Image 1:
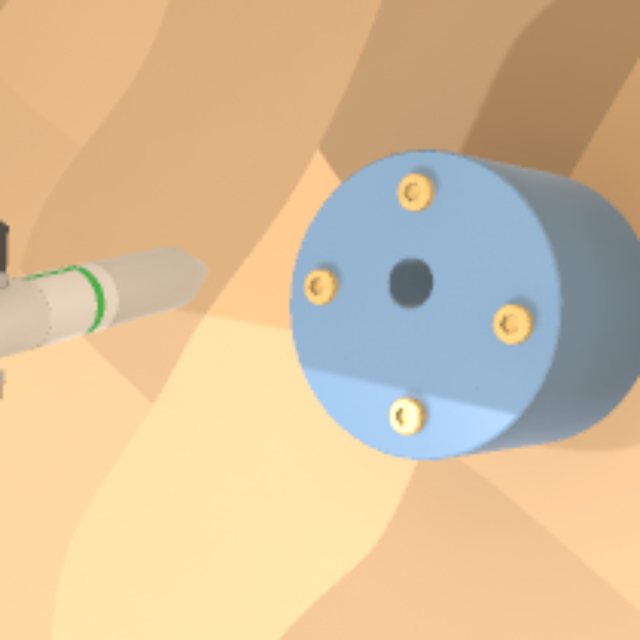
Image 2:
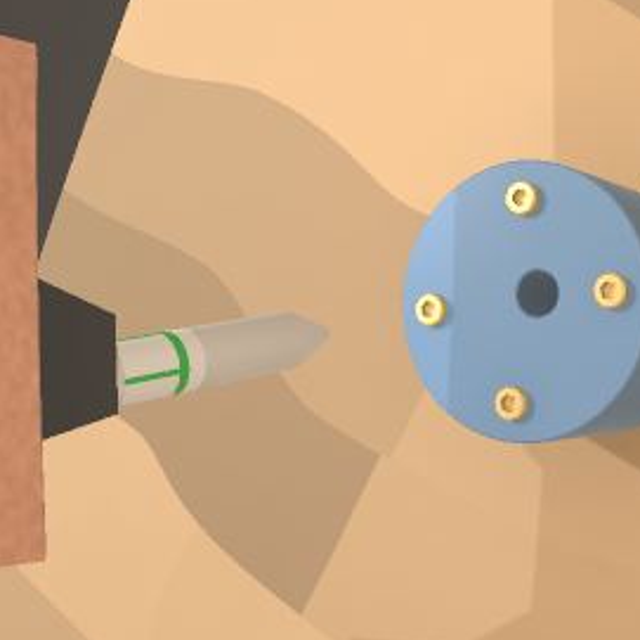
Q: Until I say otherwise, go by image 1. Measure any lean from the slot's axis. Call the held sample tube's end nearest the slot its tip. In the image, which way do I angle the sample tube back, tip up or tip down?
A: Tip down
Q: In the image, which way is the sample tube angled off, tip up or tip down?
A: Tip up
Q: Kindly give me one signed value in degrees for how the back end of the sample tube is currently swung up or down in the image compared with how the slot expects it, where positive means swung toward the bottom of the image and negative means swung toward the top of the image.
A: +9°
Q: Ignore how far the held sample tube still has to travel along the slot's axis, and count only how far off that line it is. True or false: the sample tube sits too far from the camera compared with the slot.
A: False
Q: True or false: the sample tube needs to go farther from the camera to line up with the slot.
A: True
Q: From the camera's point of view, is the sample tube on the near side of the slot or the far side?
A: The near side.
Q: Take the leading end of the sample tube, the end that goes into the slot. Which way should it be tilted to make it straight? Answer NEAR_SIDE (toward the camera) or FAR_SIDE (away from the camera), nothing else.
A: NEAR_SIDE
